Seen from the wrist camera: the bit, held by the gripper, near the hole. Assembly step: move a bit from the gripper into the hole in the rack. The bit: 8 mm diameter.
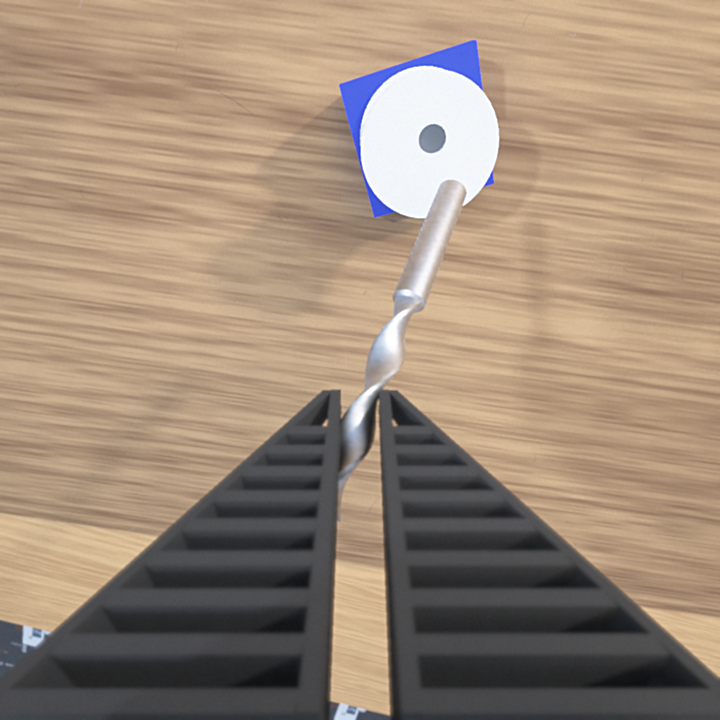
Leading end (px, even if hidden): x=453, y=189
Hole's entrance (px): x=432, y=139
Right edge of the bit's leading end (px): x=464, y=192
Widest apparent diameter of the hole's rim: 31 px
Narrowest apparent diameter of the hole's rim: 27 px
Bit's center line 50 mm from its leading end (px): x=397, y=330
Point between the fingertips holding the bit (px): x=360, y=400
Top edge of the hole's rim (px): x=433, y=123
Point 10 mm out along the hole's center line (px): x=436, y=144
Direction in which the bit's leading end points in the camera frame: [0.35, -0.81, 0.47]

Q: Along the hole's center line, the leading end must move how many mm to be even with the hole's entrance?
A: Hard to tell when looking along the axis: probably 20 to 38 mm. A side view would help.
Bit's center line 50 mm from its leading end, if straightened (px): x=498, y=256
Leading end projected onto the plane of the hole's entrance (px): x=437, y=166

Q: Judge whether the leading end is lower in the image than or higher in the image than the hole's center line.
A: Lower

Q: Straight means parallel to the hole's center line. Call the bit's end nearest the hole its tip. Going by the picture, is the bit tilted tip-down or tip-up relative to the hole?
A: tip-up

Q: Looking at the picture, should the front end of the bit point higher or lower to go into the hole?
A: lower

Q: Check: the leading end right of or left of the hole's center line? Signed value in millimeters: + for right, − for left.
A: 2.3

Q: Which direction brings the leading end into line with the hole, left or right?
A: Left
